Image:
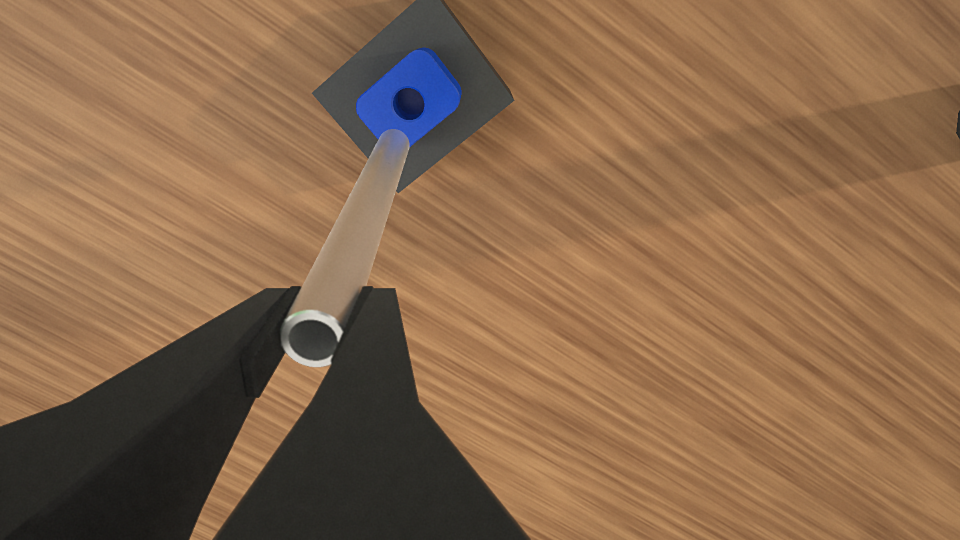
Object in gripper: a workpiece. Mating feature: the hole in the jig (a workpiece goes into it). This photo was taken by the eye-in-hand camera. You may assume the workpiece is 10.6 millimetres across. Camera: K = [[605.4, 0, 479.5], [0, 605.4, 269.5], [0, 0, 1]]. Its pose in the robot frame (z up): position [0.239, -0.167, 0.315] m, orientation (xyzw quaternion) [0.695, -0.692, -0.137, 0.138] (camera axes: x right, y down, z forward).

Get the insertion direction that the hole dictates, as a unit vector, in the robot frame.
[0.00, 0.00, -1.00]
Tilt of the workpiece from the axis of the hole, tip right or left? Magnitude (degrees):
1° left
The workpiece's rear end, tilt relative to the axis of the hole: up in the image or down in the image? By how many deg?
3° down
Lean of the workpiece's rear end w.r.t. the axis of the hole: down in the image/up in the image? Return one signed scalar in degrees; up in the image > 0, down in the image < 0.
-3
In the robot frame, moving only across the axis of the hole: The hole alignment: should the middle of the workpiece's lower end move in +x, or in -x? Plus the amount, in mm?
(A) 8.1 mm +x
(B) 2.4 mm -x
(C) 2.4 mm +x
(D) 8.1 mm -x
A
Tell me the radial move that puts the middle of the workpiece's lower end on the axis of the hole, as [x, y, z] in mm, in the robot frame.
[8.1, -0.8, 0.0]
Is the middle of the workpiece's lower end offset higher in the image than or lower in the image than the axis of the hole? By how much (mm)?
8.1 mm lower
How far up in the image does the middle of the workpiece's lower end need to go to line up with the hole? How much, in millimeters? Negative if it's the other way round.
8.1
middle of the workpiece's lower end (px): [393, 144]
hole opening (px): [408, 104]
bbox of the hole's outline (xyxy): [392, 88, 424, 120]
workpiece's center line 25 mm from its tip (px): [385, 165]
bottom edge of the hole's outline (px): [409, 120]
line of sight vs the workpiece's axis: 15°
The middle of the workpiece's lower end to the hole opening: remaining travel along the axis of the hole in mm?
Can't tell exactly when looking along the axis: roughly 34 to 60 mm. A side view would help.
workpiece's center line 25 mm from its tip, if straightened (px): [383, 160]
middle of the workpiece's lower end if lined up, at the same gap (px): [395, 120]
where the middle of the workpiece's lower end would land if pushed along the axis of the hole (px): [407, 125]
